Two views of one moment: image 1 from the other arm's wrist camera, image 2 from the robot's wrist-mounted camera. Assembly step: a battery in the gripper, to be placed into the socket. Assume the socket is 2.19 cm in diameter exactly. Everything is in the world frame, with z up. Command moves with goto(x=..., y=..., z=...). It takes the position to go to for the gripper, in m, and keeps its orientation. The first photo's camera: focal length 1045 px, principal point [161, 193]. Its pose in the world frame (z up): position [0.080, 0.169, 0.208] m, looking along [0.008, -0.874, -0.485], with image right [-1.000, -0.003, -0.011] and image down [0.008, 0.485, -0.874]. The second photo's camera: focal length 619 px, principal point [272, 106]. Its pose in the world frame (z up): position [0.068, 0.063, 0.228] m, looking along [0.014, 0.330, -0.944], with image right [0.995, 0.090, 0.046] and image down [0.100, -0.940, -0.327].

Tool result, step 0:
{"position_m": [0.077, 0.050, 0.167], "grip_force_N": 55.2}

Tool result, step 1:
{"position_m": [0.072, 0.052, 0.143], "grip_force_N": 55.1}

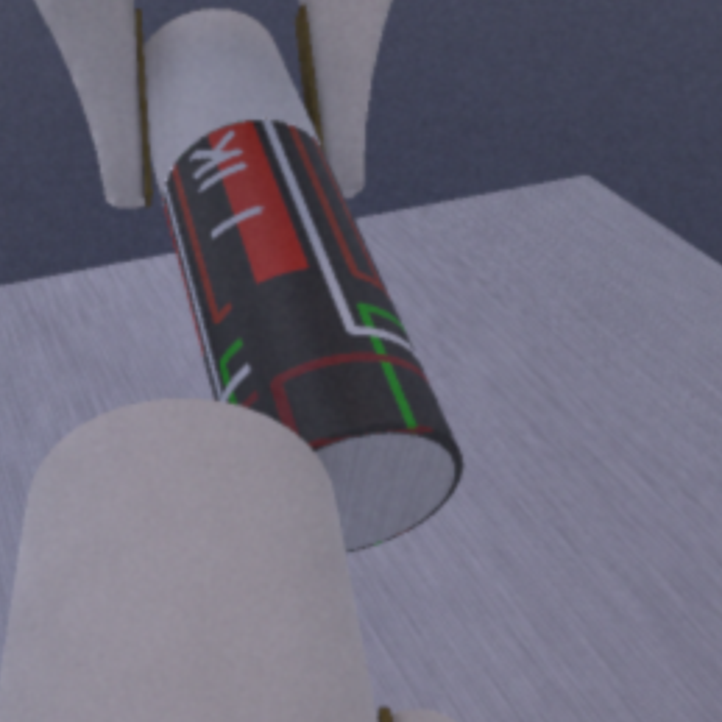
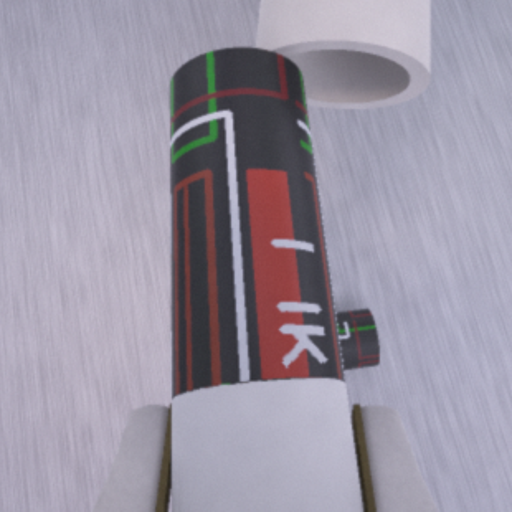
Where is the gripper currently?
[0.072, 0.052, 0.143]

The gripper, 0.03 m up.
goto(x=0.072, y=0.052, z=0.173)
